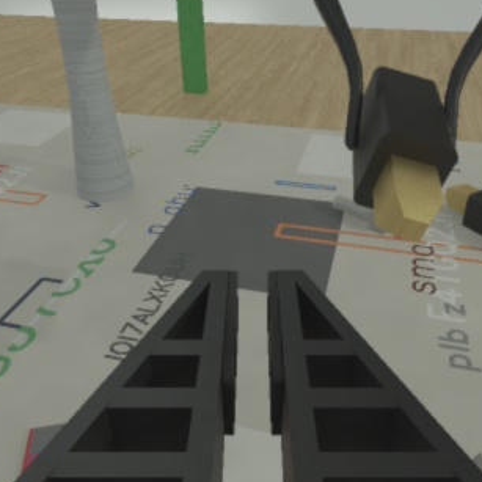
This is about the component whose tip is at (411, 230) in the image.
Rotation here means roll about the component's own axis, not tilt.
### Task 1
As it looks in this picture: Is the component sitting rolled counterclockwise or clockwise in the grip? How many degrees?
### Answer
Clockwise, 18°

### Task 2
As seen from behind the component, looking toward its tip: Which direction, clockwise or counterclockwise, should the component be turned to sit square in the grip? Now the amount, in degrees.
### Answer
Clockwise, 18°

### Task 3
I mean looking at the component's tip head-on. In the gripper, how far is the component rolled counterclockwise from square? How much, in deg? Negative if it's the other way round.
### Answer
-18
